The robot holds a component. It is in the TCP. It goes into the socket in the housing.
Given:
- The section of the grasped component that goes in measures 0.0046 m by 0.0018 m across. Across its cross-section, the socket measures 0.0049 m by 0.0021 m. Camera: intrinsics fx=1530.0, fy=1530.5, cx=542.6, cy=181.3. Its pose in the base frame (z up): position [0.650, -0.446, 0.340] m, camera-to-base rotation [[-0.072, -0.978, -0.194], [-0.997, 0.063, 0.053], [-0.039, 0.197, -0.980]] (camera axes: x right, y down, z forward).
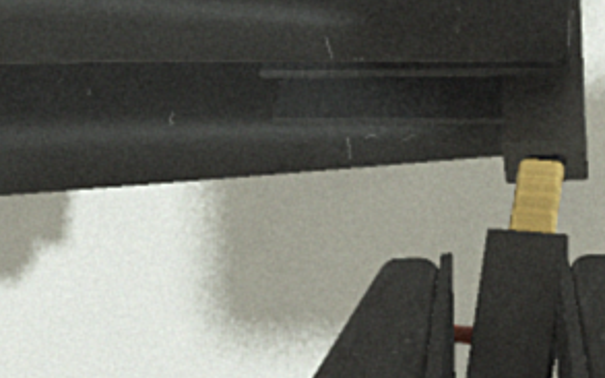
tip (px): [541, 167]
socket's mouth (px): [545, 161]
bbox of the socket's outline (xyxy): [523, 154, 567, 168]
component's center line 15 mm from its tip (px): [525, 276]
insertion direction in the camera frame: [-0.01, -0.71, 0.71]
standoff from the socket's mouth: 10 mm
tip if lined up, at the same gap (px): [546, 226]
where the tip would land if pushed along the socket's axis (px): [541, 102]

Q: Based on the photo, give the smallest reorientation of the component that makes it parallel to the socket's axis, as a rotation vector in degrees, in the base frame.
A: [5, -2, 3]

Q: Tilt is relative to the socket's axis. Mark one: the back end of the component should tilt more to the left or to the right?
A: right

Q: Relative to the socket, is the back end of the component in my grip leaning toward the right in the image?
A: No

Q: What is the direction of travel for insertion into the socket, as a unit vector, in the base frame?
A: [0.56, 0.00, -0.83]

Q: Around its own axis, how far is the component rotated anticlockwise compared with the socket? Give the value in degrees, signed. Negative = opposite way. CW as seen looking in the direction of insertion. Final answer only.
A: -3.4

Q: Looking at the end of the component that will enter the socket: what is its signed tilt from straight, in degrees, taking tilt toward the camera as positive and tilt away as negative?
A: -1.6°

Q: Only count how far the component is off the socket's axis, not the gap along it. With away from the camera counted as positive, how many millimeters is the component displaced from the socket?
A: -9 mm

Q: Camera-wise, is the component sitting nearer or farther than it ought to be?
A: nearer
